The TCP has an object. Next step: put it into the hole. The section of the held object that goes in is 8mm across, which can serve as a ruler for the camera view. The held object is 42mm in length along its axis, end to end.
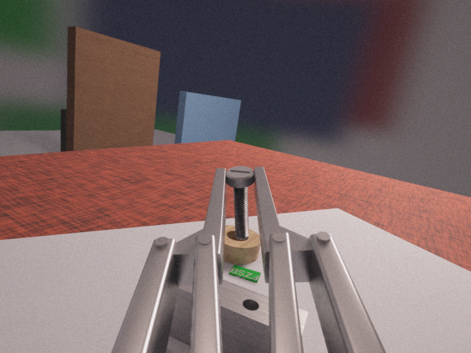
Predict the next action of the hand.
Tilt the object's back end 9 deg right and 15 deg away from the camera, pivoting on its tip. Shift the object 11.5 mm right and 25.5 mm toward the camera. Then push it straight in.
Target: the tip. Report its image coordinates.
x=242, y=235
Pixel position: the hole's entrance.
x=250, y=304
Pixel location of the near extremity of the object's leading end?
x=241, y=239
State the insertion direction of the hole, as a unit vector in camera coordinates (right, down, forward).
[-0.15, 0.96, 0.25]
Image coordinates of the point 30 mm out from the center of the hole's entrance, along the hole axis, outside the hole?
x=260, y=253
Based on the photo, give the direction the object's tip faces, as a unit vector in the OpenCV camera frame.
[0.04, 0.88, 0.46]
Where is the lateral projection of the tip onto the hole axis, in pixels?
x=259, y=261
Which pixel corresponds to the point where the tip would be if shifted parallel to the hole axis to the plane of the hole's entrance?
x=235, y=273
